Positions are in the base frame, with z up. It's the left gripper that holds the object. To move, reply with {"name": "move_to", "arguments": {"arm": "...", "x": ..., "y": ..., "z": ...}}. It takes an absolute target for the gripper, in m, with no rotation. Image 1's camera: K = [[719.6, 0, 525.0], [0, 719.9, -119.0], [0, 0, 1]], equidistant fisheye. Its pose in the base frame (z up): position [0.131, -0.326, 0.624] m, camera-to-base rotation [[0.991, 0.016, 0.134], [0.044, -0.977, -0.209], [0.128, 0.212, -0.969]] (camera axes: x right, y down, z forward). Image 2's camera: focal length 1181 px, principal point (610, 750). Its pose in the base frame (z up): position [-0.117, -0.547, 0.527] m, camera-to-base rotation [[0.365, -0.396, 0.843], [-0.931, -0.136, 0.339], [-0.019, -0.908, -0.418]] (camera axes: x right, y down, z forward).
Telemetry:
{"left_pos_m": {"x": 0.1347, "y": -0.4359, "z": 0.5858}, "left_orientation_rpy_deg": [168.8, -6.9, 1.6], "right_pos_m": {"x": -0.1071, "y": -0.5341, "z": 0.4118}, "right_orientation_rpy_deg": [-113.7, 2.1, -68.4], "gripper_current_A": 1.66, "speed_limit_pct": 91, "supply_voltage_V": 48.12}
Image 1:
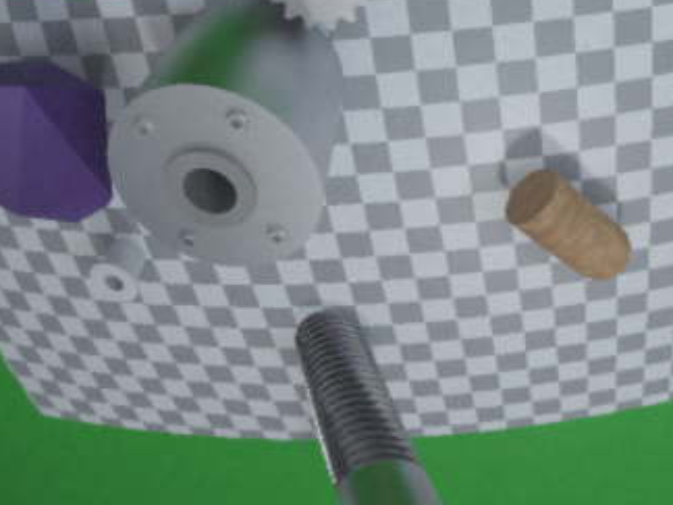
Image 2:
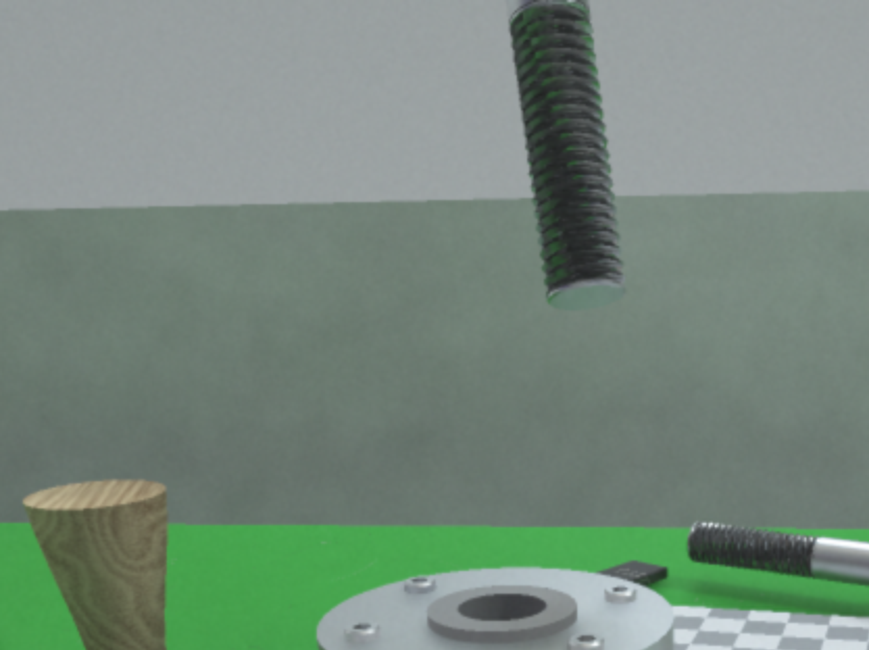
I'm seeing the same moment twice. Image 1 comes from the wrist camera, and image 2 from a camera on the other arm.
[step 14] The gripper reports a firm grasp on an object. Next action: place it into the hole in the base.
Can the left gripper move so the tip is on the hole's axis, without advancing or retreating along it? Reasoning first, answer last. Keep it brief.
Now at {"x": 0.1347, "y": -0.4359, "z": 0.5858}
Move by {"x": -0.0392, "y": 0.0021, "z": 0.0000}
x: 0.1347 - 0.0392 = 0.0955
y: -0.4359 + 0.0021 = -0.4338
z: 0.5858 + 0.0000 = 0.5858
Final answer: {"name": "move_to", "arguments": {"arm": "left", "x": 0.0955, "y": -0.4338, "z": 0.5858}}
